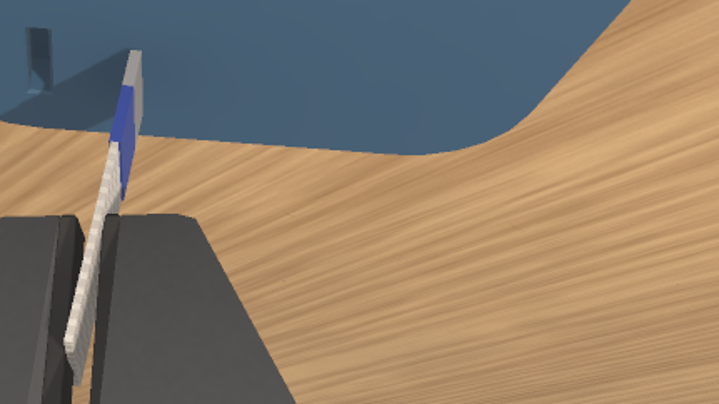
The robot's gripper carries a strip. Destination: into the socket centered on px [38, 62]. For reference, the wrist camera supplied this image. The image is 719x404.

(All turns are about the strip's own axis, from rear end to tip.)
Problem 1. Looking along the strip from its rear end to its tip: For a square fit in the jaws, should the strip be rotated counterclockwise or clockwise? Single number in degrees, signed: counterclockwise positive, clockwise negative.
6
